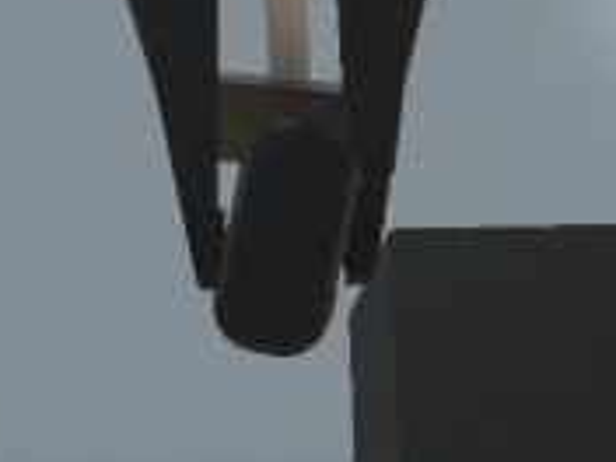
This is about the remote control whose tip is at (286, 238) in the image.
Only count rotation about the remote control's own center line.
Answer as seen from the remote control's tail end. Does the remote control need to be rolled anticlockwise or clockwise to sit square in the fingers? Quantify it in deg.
13 degrees clockwise

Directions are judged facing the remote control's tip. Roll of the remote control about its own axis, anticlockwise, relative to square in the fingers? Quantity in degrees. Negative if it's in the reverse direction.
-13

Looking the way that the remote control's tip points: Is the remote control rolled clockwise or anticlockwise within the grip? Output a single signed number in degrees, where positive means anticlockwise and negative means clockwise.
+13

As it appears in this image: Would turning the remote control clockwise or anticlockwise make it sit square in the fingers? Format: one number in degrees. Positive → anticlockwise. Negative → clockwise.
+13
